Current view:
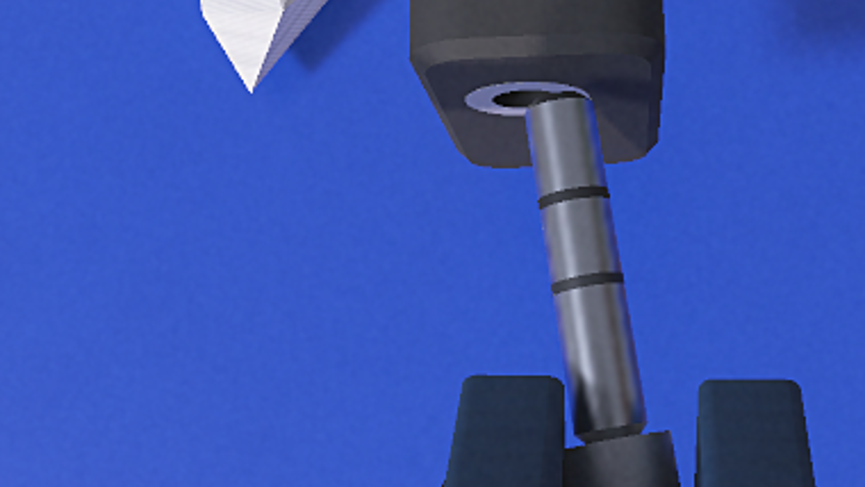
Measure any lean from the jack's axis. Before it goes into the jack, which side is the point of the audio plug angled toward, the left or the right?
It's angled toward the left.
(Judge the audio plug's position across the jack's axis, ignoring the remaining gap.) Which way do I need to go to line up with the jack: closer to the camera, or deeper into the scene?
Deeper into the scene.
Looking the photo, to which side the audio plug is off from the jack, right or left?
Right
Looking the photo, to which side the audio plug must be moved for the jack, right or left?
Left
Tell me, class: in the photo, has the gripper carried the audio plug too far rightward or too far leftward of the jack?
It has carried it too far rightward.
